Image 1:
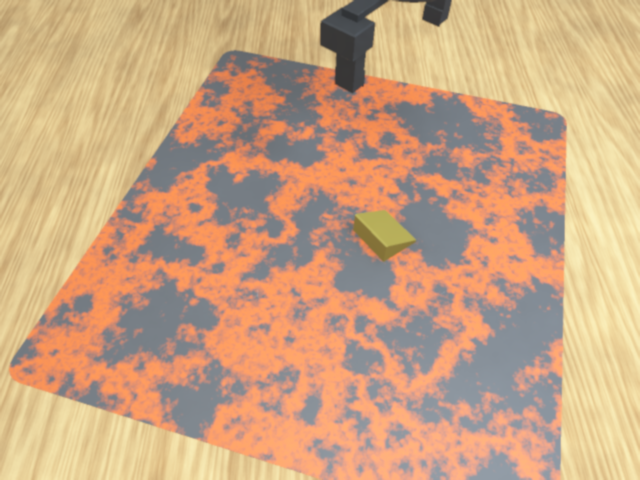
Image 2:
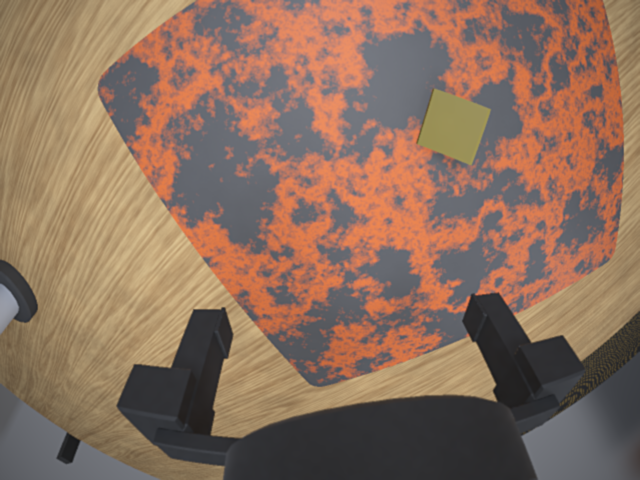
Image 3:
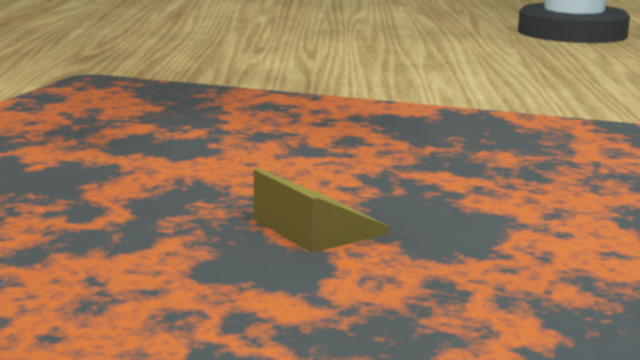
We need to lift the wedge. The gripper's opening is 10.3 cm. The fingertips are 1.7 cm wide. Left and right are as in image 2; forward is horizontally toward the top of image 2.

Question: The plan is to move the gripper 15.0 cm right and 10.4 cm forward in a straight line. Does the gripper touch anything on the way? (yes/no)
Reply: no
